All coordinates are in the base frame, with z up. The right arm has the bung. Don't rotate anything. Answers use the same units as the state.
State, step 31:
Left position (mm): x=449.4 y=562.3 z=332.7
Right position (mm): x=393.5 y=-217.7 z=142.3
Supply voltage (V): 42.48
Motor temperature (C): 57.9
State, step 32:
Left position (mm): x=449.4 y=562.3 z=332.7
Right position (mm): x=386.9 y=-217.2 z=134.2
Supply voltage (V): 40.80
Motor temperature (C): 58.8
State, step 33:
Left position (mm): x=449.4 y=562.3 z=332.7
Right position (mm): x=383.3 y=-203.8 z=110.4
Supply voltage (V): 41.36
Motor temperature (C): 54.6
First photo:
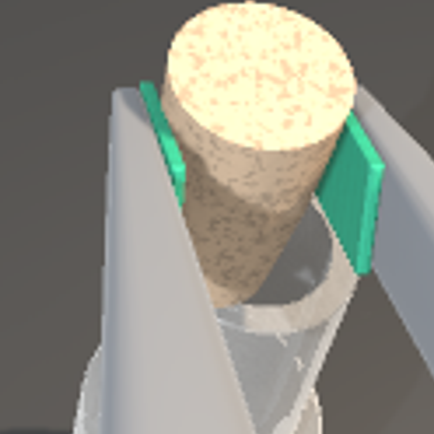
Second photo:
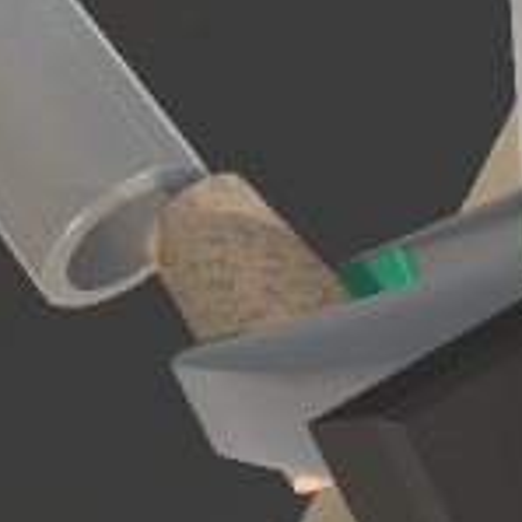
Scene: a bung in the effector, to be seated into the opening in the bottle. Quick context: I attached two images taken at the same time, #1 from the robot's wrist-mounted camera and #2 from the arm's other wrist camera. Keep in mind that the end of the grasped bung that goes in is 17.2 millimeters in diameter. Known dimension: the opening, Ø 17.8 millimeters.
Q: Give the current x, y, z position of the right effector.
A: x=383.3 y=-203.8 z=110.4
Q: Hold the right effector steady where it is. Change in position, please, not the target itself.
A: x=0.0 y=0.0 z=0.0
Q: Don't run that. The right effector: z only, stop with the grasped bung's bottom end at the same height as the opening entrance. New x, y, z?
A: x=383.3 y=-203.8 z=107.4
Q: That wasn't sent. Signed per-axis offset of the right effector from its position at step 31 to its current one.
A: x=-10.2 y=13.9 z=-31.9
